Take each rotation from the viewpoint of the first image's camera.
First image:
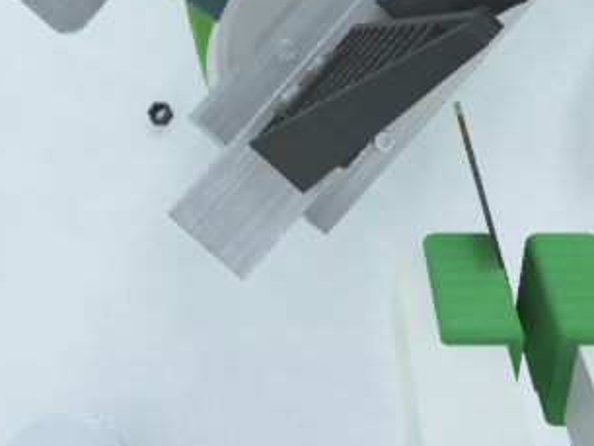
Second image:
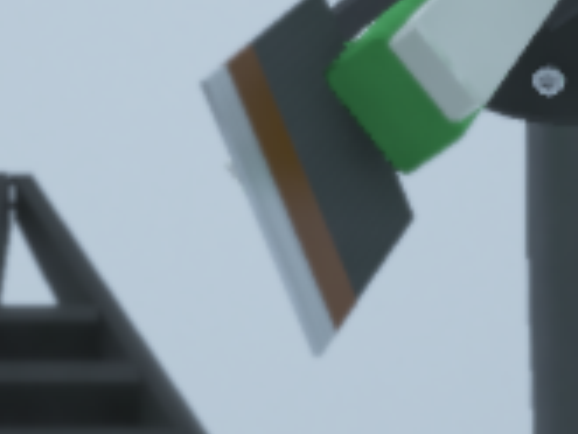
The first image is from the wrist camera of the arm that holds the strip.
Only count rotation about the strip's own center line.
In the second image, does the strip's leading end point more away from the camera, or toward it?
toward

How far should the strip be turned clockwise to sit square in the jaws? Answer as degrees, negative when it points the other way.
18.9

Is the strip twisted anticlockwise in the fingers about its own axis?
yes
